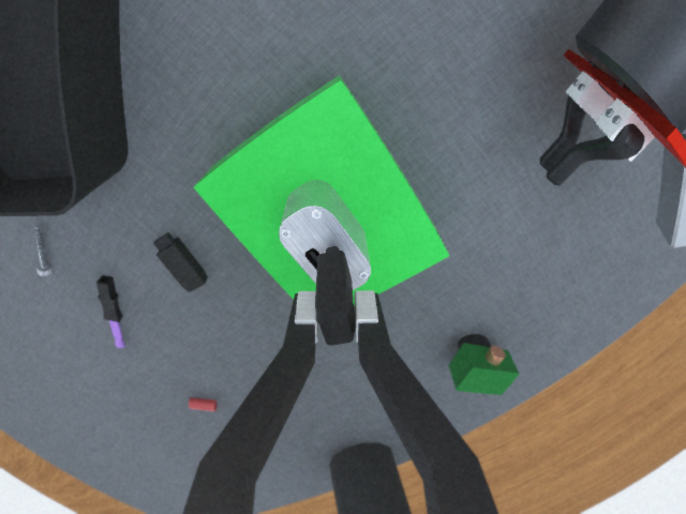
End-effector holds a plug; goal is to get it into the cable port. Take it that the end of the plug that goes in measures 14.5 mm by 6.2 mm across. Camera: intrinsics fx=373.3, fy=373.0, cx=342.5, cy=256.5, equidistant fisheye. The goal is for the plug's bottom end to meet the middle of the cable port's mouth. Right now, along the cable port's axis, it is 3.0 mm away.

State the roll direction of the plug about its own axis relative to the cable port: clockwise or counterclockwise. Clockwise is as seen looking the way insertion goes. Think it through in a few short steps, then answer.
Across its tip, its midline runs from [328, 260] to [341, 258]
Matched to the cable port, that would run from [329, 262] to [340, 256]
So it's rolled about 21° clockwise
Final answer: clockwise

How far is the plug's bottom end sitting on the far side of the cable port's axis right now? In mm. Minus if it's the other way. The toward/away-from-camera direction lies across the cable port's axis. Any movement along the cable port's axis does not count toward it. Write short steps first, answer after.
Tip at [335, 259], cable port at [317, 261]
Gap along the axis ≈ 3.0 mm
Pushed straight in, it lands at [335, 255]
Its miss has a component of 5.9 px toward the camera
Scale that way ≈ 1.81 px/mm
Offset = 5.9 / 1.81 = 3.3 mm
Final answer: -3.3

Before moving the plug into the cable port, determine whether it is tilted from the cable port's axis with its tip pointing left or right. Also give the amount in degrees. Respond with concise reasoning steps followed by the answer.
Tip at [335, 259]
30 mm back along its center line: [335, 302]
If it were straight, that would be at [335, 300]
The difference has a component of 0.2 px left
At about 2.54 px/mm, that's 0.2 / 2.54 = 0.1 mm
Its back end leans asin(0.1 / 30) = 0° that way
Final answer: 0°

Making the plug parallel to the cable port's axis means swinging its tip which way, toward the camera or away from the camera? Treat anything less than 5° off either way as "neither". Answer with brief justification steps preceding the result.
If it were straight, the plug would be seen about 32° from end-on
It's seen about 35° from end-on
Its back end leans 35 - 32 = 3° away from the camera, so its tip points toward the camera
Final answer: neither

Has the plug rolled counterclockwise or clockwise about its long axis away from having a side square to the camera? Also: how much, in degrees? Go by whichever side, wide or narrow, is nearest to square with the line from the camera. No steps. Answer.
13° counterclockwise

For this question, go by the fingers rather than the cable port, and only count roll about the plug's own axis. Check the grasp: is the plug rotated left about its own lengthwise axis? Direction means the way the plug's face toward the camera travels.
yes
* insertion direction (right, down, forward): [-0.03, -0.53, 0.85]
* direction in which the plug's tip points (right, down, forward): [-0.02, -0.56, 0.83]
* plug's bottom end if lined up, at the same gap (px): [317, 264]
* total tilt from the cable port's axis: 2°
